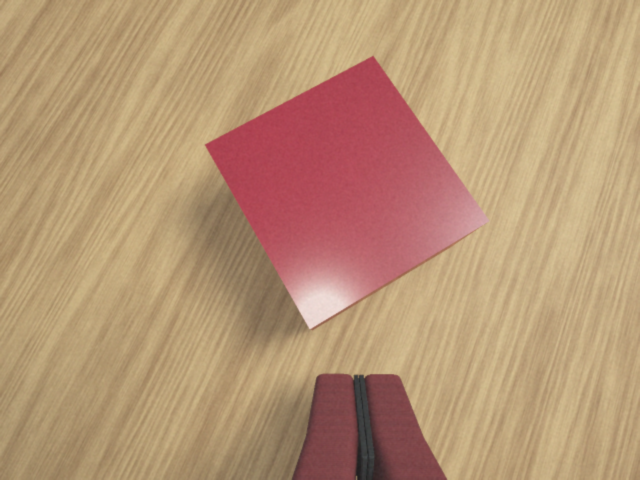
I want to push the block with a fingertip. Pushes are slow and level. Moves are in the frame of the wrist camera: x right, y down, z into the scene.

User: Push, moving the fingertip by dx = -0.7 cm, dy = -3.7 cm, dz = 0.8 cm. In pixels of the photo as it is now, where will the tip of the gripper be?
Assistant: (328, 254)

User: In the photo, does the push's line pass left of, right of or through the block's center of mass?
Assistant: Left of it

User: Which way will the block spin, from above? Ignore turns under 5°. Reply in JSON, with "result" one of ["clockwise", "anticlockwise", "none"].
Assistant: {"result": "clockwise"}

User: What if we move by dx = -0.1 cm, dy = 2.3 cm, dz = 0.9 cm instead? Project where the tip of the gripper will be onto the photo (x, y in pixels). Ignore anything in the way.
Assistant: (352, 467)
